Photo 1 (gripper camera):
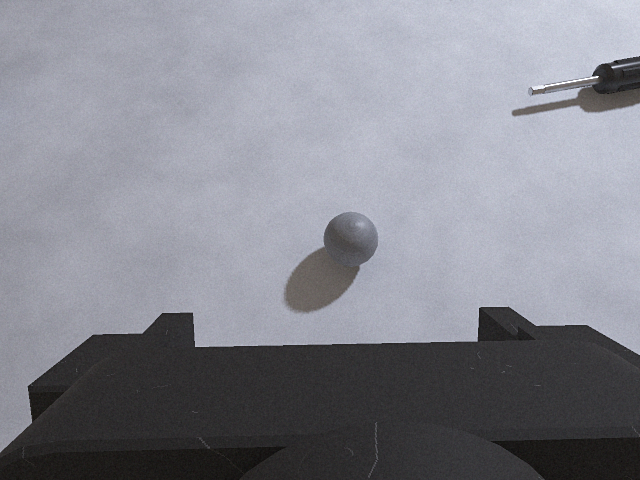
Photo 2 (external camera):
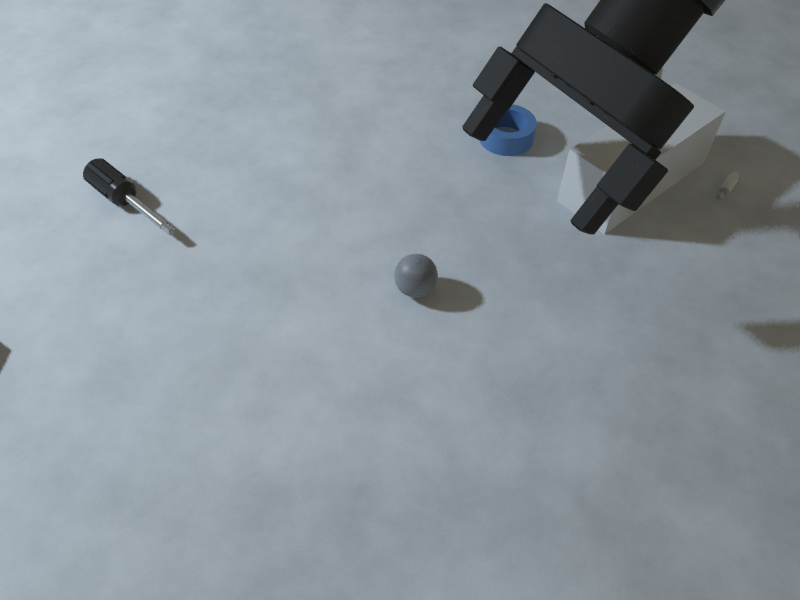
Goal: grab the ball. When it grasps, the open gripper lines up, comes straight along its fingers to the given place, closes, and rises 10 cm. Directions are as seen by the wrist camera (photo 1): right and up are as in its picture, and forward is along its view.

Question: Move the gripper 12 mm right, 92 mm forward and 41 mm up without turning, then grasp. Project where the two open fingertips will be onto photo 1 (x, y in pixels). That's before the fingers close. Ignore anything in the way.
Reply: (261, 228) and (440, 225)

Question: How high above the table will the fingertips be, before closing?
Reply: 22 mm

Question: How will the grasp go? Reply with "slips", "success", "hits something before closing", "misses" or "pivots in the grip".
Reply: success
